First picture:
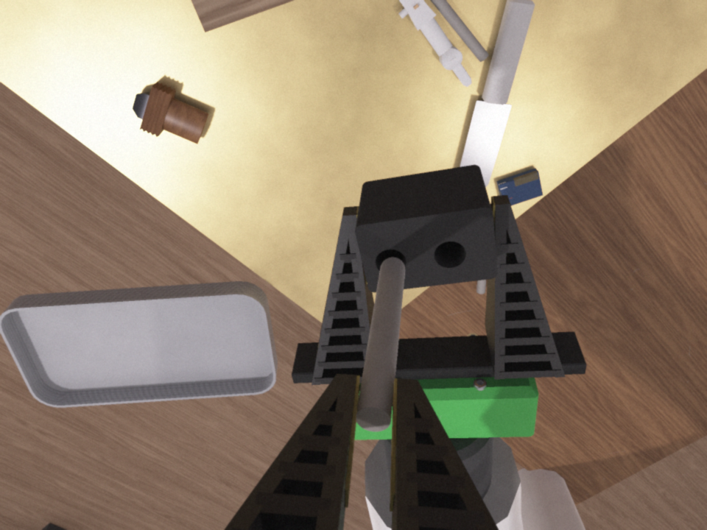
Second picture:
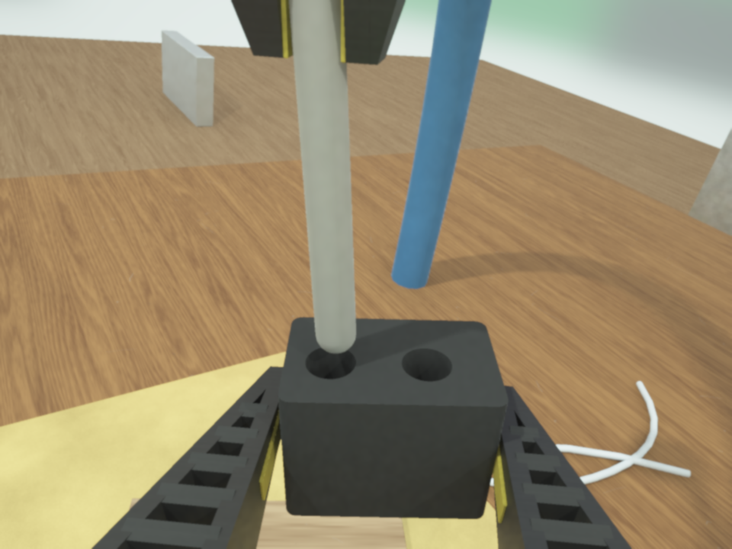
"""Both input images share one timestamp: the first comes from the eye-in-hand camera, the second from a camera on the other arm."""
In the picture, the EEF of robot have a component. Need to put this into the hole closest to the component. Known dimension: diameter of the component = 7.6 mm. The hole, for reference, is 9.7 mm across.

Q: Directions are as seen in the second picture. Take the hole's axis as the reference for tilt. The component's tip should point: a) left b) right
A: a

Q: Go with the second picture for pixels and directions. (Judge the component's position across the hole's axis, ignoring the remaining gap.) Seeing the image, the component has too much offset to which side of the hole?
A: The right

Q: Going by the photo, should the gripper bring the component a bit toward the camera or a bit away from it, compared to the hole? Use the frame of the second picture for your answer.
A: A bit toward the camera, 1.0 mm.

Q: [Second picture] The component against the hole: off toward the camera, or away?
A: away

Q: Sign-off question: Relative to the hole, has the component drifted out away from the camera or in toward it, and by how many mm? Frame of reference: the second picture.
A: Out away from the camera, 1.0 mm
